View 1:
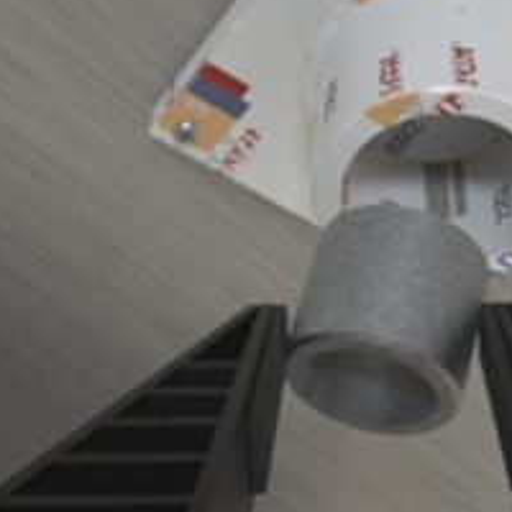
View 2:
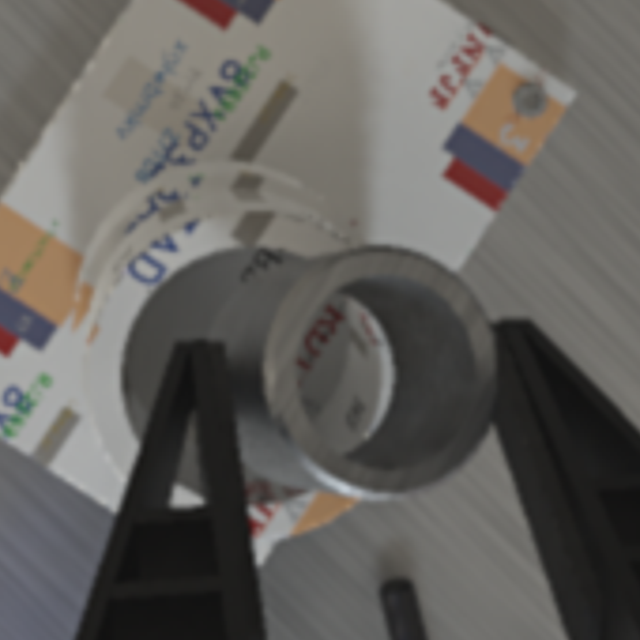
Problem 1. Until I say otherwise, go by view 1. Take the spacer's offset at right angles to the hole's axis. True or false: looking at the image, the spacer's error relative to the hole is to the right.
False
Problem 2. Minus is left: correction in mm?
6.2 mm
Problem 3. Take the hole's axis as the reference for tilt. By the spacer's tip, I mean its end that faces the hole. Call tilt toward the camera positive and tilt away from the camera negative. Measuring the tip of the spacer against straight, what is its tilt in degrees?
+9°
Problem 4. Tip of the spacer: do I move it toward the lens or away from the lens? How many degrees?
Away from the lens, 9°
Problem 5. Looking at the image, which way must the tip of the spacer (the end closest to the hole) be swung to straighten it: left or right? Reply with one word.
left
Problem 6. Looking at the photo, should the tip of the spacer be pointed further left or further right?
It should be pointed further left.
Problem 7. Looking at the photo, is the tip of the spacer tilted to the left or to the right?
To the right.
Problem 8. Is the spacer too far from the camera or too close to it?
Too far from the camera, by 1.9 mm.
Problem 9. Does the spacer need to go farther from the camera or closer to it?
Closer to the camera, by 1.9 mm.
